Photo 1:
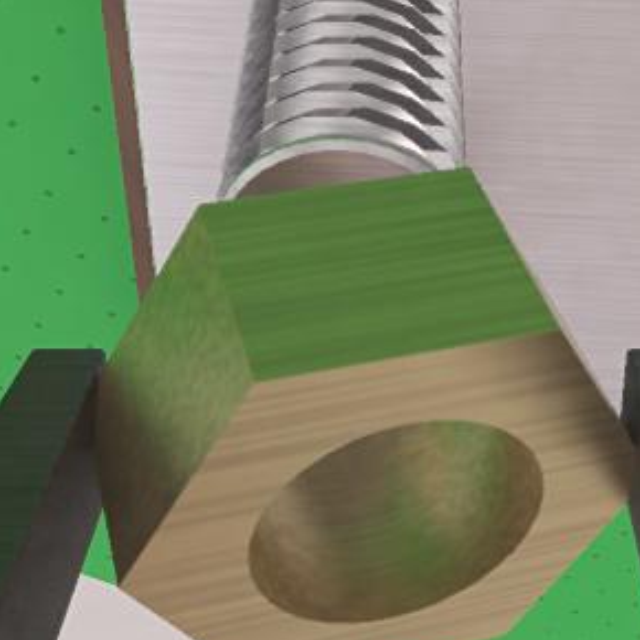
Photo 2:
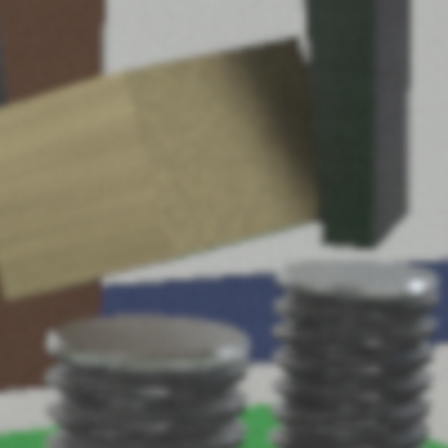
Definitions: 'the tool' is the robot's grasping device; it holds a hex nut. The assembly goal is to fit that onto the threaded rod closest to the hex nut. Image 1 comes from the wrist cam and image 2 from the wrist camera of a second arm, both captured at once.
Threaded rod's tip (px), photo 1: (341, 246)
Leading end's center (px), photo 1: (333, 355)
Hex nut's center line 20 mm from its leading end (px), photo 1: (398, 525)
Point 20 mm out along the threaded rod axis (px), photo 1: (331, 409)
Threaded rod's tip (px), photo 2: (149, 334)
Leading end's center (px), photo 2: (177, 255)
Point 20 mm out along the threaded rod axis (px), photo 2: (153, 159)
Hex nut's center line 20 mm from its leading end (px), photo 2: (134, 87)
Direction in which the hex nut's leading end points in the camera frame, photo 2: [0.25, 0.96, 0.09]
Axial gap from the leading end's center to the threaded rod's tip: 8.4 mm
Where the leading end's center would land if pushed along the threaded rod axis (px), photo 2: (175, 327)
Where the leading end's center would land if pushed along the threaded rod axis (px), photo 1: (337, 292)
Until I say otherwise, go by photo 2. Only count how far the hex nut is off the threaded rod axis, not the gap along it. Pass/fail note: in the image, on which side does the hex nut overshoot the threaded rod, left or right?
Right
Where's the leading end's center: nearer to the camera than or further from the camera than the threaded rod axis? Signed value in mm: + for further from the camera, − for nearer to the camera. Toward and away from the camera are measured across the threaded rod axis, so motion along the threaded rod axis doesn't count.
4.7
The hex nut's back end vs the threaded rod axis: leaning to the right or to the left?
Left
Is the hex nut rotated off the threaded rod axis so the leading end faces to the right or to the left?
Right
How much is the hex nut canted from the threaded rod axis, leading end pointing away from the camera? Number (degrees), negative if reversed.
-8
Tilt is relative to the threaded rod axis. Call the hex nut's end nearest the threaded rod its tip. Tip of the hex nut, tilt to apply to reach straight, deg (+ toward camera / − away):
-8°
